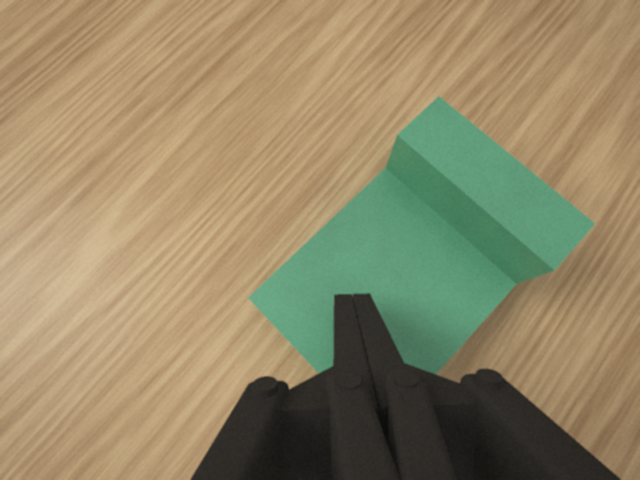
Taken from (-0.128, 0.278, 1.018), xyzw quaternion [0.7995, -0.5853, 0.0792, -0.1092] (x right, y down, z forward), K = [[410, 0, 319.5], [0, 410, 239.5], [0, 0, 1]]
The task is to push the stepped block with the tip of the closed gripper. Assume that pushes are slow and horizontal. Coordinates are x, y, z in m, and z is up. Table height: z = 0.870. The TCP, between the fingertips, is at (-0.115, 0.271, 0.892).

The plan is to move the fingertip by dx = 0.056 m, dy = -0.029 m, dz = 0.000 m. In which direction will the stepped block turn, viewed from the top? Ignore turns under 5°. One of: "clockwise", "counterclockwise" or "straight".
straight

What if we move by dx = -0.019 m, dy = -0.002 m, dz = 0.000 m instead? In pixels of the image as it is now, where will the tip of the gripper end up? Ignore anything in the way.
(340, 383)

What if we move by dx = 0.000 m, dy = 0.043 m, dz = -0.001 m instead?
(219, 277)

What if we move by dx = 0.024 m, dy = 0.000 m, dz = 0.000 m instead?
(373, 246)

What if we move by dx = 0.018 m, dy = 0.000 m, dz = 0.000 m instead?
(368, 264)

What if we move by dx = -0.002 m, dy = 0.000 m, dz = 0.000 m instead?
(350, 326)
